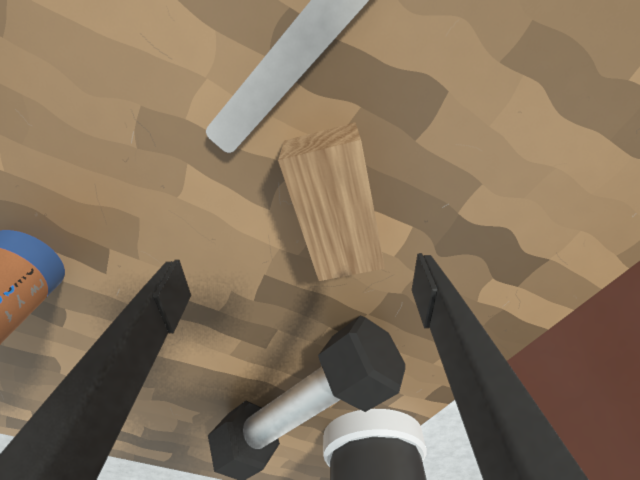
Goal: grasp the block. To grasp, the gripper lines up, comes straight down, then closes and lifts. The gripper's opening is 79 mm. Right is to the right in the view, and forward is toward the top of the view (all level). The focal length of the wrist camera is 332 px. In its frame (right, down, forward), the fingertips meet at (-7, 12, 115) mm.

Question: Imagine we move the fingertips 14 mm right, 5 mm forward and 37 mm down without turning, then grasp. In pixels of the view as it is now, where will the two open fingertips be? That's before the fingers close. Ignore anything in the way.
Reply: (243, 212) and (427, 206)

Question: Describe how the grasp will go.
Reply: The fingers miss it, and close on air.
